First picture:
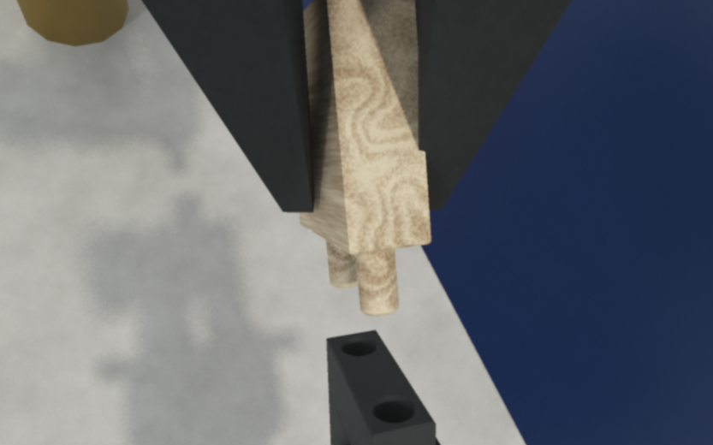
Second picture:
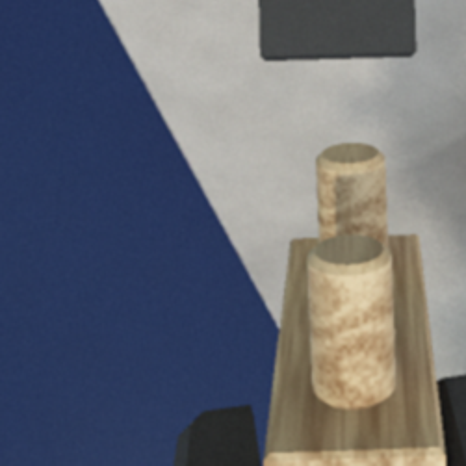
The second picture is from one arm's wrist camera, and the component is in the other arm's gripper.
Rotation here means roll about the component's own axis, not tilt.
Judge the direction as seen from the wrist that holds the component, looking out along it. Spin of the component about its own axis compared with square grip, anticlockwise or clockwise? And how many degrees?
17 degrees anticlockwise
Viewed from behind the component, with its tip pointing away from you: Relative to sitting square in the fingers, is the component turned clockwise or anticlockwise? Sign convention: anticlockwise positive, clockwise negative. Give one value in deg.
17
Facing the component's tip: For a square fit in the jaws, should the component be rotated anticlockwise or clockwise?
Anticlockwise
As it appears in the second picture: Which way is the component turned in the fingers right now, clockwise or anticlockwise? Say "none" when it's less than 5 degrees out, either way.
Clockwise
